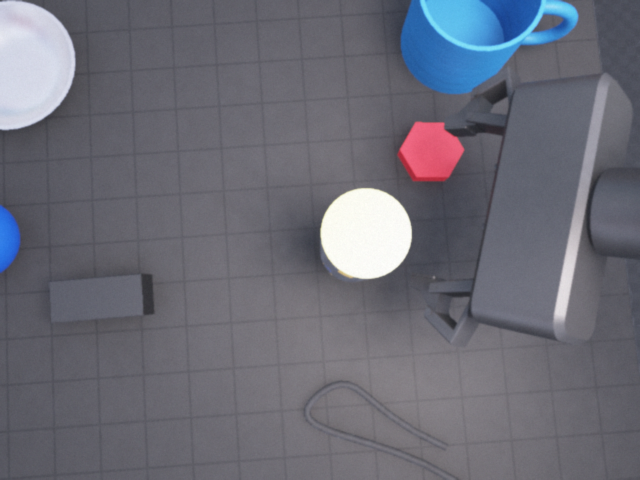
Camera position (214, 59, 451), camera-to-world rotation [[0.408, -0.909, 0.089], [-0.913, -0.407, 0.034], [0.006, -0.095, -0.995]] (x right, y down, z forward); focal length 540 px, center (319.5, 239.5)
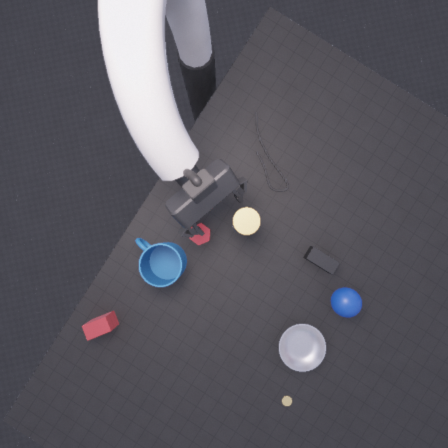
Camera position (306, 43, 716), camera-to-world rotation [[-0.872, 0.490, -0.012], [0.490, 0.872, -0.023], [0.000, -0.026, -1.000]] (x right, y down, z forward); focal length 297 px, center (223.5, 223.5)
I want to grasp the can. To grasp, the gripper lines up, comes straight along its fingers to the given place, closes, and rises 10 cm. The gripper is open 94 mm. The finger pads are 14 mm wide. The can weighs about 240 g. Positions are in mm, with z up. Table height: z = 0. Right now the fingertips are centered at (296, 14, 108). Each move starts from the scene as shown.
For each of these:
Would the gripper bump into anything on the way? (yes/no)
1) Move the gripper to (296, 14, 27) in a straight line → no
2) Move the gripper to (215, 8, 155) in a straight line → no
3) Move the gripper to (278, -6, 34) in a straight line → no
